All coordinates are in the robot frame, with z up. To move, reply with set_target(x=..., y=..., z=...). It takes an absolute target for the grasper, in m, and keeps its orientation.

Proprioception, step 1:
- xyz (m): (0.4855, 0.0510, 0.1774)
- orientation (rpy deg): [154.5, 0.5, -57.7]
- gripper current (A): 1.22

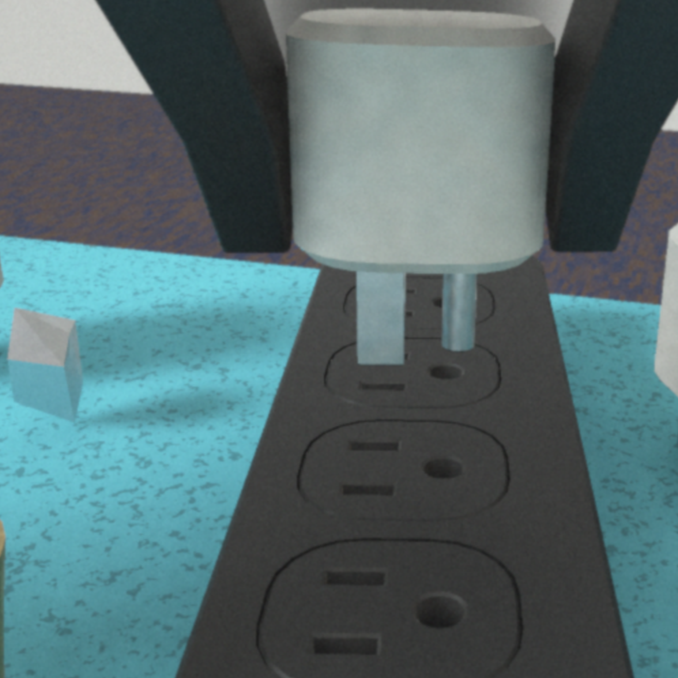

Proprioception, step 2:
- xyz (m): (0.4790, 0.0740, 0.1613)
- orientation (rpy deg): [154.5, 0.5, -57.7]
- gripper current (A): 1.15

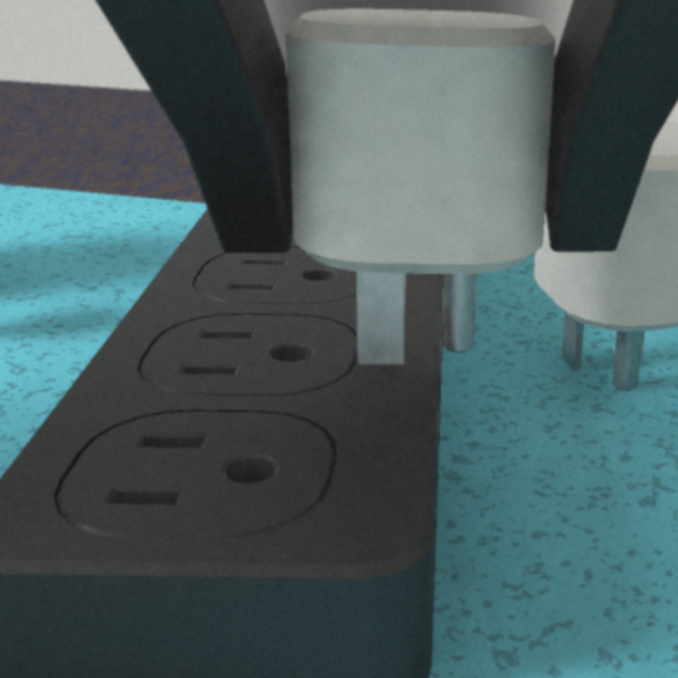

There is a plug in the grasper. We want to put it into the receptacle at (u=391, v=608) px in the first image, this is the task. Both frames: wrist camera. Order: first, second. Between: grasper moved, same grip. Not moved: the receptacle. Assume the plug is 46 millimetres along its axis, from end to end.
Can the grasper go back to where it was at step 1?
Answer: set_target(x=0.4855, y=0.0510, z=0.1774)
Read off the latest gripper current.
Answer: 1.15 A
